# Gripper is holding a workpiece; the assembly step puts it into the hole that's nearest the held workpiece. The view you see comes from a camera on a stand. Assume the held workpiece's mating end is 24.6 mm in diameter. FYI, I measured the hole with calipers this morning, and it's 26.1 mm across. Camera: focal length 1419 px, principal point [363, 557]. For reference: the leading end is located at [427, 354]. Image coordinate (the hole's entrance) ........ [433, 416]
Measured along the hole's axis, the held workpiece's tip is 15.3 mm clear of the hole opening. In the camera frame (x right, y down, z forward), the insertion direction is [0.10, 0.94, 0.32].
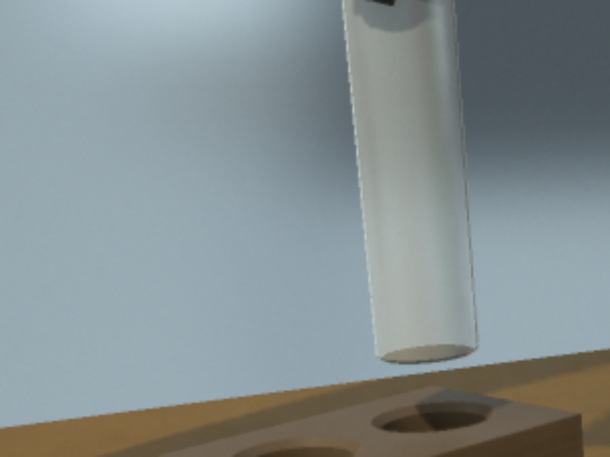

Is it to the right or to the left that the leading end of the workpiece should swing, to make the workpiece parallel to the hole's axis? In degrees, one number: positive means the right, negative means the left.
0.0
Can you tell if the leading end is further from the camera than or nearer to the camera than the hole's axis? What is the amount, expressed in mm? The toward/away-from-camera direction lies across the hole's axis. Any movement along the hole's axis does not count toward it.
0.0 mm
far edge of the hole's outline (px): [432, 404]
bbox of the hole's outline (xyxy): [379, 403, 486, 430]
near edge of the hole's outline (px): [434, 429]
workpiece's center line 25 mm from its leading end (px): [418, 247]
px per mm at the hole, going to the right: 4.2
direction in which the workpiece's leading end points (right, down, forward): [0.10, 0.94, 0.32]
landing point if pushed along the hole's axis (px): [433, 416]
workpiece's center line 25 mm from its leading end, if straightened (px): [418, 247]
